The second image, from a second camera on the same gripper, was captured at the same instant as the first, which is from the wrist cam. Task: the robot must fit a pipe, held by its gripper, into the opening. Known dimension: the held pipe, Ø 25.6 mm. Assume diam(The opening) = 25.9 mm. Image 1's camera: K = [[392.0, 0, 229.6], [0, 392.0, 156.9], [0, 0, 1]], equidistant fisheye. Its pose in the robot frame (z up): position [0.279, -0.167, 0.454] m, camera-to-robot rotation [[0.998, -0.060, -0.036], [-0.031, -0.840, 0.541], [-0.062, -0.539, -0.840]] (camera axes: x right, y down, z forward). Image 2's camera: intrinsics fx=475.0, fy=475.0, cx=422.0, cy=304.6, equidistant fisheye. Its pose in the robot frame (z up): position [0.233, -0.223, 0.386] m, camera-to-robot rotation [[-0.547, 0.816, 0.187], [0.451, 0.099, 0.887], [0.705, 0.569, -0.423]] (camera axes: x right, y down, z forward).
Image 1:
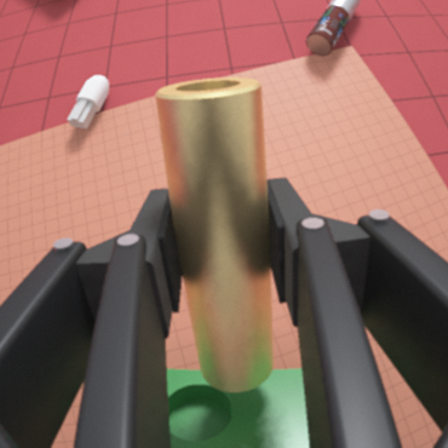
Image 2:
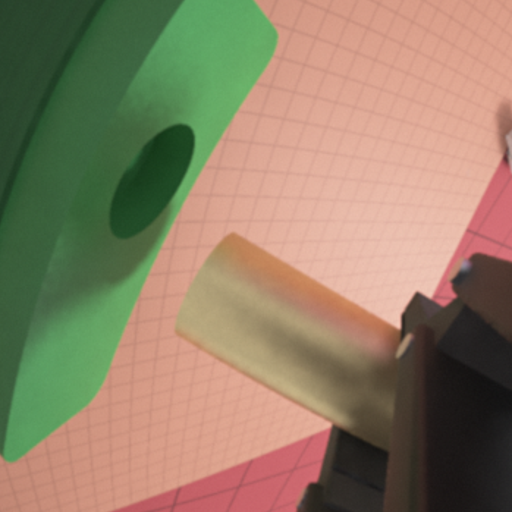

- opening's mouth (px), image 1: [196, 411]
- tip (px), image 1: [236, 364]
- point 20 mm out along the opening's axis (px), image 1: [190, 382]
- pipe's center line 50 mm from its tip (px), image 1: [224, 246]
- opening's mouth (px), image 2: [153, 182]
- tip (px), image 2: [205, 283]
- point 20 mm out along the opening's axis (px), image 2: [232, 235]
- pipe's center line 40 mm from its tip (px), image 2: [363, 374]
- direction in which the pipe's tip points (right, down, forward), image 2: [-0.84, -0.50, -0.21]
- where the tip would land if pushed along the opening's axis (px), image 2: [146, 242]
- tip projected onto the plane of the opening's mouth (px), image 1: [238, 390]
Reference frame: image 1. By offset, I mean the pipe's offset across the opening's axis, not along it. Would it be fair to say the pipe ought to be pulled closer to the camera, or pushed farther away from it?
pulled
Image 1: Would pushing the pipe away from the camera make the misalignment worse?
Yes
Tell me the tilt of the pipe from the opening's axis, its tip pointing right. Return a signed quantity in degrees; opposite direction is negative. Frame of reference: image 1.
1
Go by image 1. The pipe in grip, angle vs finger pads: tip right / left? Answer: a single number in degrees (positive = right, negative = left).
0
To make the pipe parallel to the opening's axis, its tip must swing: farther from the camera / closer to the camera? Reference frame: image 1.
farther
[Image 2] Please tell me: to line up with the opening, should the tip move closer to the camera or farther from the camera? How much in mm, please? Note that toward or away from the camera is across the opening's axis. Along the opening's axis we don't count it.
closer, 14.3 mm
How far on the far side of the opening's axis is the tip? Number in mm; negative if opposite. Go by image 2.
14.3
